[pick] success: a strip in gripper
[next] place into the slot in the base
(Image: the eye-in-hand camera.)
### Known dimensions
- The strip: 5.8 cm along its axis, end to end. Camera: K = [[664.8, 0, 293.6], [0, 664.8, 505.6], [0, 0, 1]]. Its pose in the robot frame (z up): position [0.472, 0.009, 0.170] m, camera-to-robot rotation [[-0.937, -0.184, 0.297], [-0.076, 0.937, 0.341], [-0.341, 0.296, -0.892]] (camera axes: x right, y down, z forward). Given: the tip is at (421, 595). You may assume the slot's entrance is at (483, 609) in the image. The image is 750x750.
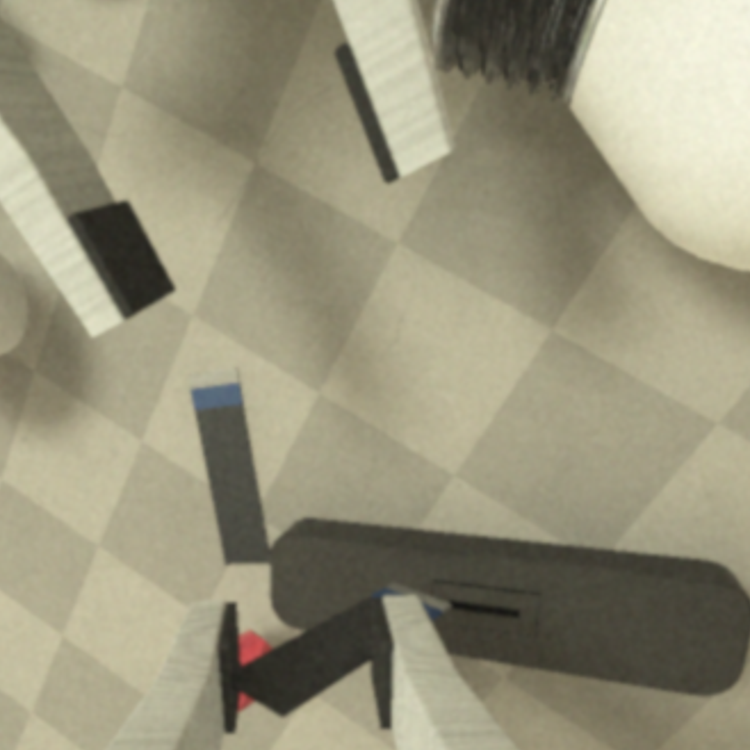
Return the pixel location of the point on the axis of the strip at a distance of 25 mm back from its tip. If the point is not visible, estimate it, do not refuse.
(360, 631)
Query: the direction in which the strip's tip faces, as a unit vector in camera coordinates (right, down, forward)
[0.66, -0.21, 0.72]
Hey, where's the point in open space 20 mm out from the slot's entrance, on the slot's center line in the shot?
(475, 649)
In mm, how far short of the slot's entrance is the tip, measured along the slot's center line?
9.4 mm
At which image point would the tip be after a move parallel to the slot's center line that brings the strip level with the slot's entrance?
(428, 579)
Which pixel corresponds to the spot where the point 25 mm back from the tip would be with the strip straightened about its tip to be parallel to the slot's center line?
(401, 646)
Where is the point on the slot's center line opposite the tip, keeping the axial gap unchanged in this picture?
(479, 627)
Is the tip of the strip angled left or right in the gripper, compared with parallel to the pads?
right
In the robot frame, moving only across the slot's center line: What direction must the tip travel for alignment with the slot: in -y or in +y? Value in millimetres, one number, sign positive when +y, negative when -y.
+4.8
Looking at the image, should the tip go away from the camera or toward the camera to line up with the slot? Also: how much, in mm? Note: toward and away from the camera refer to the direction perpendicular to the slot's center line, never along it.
3.3 mm away
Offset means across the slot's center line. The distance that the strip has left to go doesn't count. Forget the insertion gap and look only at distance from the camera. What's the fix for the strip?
Move it away from the camera.
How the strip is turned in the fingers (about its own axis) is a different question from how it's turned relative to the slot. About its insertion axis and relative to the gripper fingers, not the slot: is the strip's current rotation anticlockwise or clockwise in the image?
clockwise
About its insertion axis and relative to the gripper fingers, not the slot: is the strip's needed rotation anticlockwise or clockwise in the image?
anticlockwise
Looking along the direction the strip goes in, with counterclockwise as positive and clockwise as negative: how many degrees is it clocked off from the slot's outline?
-4°
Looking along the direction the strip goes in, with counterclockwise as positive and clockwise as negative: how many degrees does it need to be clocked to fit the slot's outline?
4°
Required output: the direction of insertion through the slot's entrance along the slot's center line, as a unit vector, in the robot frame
[0.00, 0.00, -1.00]
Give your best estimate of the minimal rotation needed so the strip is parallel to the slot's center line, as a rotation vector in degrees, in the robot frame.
[0, -21, 0]
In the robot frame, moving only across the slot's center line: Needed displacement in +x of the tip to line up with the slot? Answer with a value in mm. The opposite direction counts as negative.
-14.3
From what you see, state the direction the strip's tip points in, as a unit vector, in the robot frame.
[-0.36, 0.00, -0.93]
